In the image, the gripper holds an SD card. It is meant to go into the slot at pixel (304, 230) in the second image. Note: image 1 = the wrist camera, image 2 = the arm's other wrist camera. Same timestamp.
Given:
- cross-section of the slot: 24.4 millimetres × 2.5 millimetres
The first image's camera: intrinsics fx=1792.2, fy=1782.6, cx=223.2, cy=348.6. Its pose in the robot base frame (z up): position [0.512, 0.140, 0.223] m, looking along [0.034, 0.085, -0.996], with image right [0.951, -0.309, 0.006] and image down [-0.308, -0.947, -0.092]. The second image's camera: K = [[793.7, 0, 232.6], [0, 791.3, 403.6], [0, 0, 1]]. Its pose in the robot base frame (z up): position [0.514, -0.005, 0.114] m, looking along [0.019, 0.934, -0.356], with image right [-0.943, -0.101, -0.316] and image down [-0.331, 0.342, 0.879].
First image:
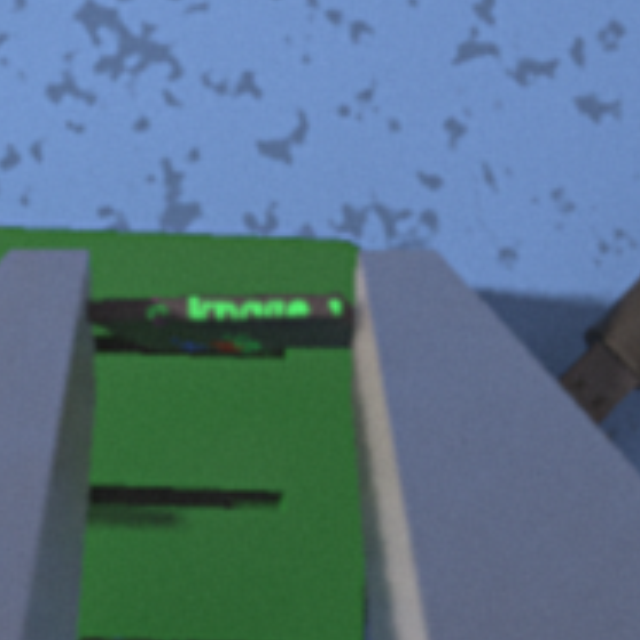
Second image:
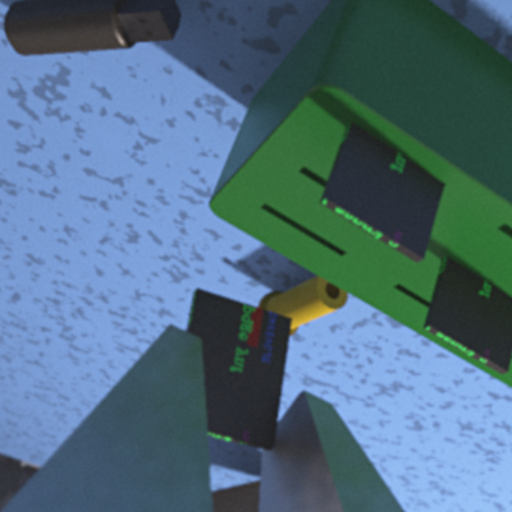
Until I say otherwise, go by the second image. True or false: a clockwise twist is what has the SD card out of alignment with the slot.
False
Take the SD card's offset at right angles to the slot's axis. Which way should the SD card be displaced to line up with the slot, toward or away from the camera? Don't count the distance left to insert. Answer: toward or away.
away
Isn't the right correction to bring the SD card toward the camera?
No
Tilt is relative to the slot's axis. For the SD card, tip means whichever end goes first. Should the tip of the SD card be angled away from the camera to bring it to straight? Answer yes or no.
yes
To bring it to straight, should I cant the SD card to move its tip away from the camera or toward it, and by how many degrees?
Tip away from the camera, 3°
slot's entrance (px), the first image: (191, 346)
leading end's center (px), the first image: (265, 340)
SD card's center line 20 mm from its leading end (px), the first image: (233, 321)
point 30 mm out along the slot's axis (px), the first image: (188, 320)
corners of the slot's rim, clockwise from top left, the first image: (93, 333), (290, 340), (289, 360), (92, 353)
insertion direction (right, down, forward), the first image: [-0.01, 0.09, 1.00]
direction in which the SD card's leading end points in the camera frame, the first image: [0.18, 0.09, 0.98]
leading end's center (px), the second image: (243, 304)
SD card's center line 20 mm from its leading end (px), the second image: (230, 386)
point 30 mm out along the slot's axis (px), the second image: (267, 333)
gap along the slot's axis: 27.0 mm
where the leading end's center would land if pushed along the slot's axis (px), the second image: (278, 210)
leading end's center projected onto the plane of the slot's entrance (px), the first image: (258, 361)
